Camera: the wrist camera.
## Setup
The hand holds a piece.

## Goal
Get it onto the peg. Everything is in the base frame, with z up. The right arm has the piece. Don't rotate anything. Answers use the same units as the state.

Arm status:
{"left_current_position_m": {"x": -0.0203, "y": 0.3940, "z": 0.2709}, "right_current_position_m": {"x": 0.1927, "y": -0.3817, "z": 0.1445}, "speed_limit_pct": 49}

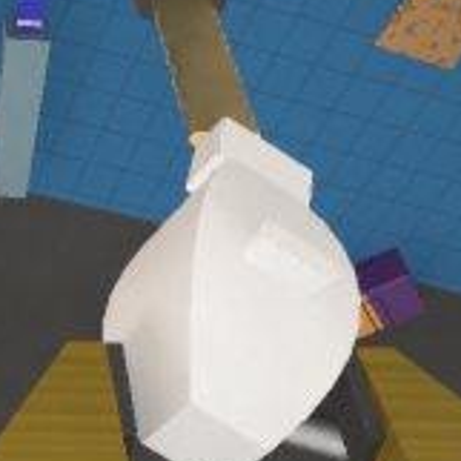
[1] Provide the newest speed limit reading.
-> 49%
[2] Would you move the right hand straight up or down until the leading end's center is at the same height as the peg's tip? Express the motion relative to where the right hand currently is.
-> {"x": 0.0000, "y": 0.0000, "z": -0.0066}
